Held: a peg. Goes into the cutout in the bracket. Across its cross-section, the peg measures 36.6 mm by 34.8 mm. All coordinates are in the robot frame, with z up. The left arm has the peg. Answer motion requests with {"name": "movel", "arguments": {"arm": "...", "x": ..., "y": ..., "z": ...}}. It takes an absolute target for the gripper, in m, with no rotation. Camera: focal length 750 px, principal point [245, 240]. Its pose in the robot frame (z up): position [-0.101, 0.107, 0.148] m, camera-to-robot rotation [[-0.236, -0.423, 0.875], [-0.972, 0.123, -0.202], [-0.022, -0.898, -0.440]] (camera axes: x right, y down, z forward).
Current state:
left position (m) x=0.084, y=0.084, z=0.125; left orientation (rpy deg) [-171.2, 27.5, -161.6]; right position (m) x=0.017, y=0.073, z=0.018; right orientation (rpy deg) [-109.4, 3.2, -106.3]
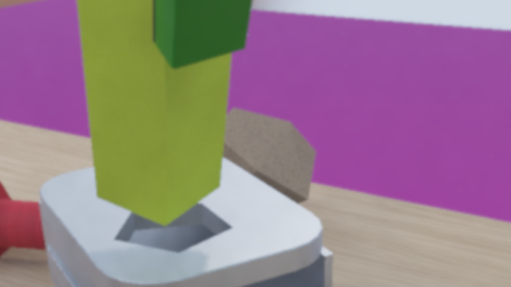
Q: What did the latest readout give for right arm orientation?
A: [-109.4, 3.2, -106.3]

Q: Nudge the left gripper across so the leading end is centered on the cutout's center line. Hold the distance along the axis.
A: {"name": "movel", "arguments": {"arm": "left", "x": 0.086, "y": 0.080, "z": 0.125}}
